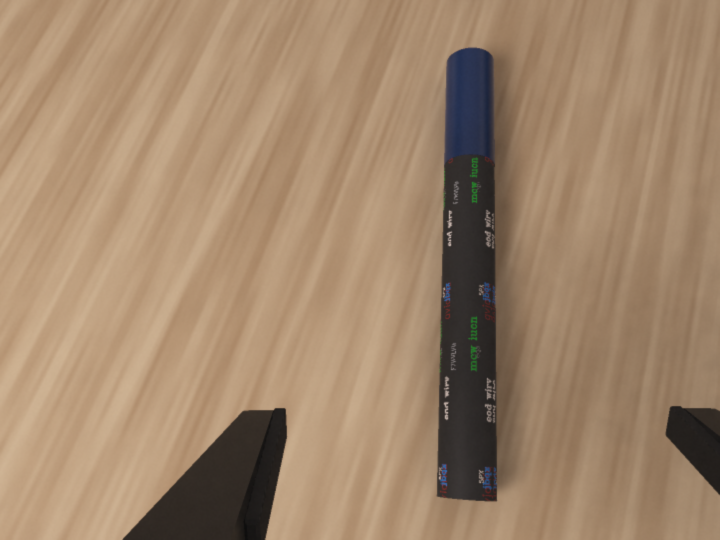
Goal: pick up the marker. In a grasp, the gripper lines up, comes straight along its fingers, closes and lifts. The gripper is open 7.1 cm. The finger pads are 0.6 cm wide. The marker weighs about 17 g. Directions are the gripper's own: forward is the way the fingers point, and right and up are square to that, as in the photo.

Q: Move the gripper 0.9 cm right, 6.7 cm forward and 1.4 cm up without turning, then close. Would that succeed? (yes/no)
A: no

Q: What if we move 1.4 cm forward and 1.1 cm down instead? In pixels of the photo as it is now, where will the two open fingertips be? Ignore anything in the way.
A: (298, 430) and (627, 428)

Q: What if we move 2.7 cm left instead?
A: (144, 422) and (523, 420)

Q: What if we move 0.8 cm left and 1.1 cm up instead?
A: (242, 369) and (632, 367)

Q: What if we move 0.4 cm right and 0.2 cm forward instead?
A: (309, 416) and (682, 414)

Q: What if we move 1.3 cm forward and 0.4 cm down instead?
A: (295, 402) and (631, 401)

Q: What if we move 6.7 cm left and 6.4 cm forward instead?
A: (82, 305) and (325, 304)

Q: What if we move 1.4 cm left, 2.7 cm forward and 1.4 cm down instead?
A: (243, 412) and (541, 411)
